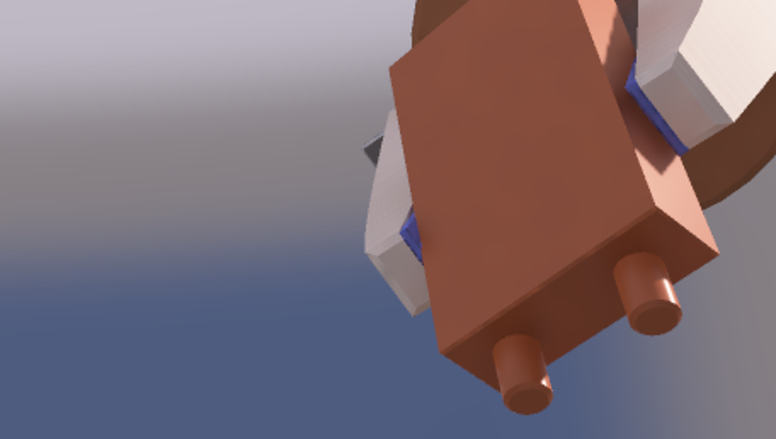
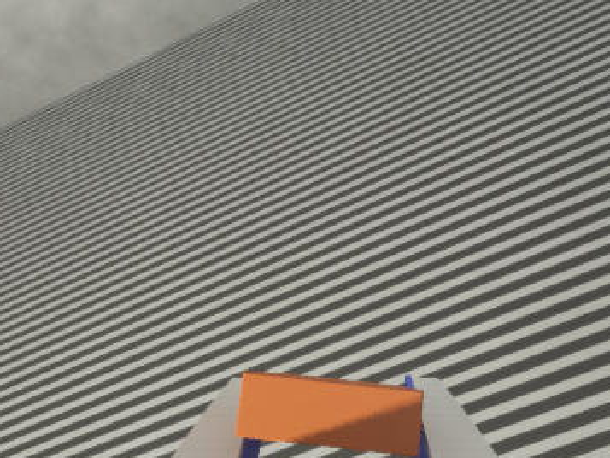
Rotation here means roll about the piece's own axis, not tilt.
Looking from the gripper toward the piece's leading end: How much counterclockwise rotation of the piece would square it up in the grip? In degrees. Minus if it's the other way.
6
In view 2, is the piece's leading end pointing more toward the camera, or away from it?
Away
